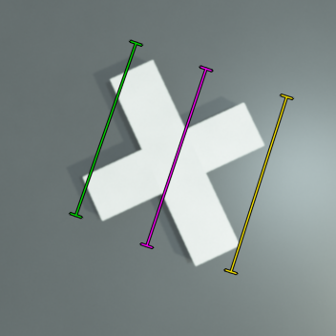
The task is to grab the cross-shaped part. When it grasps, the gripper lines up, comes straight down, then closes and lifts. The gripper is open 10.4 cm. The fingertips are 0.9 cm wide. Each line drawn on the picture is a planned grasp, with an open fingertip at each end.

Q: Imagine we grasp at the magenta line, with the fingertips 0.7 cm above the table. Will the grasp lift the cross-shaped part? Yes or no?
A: Yes
